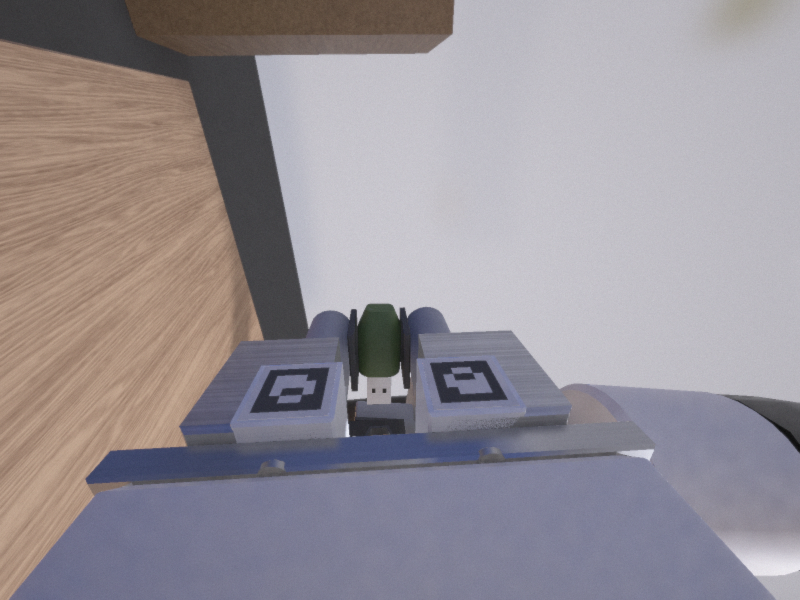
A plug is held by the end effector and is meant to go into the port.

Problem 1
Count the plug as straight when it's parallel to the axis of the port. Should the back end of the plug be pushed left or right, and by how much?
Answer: Left, 2°
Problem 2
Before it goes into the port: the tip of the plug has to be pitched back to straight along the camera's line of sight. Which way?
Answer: Away from the lens
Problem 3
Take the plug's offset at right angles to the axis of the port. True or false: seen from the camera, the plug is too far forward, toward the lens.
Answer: True
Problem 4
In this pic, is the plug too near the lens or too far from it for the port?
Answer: Too near
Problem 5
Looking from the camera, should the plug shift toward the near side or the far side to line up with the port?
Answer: Far side
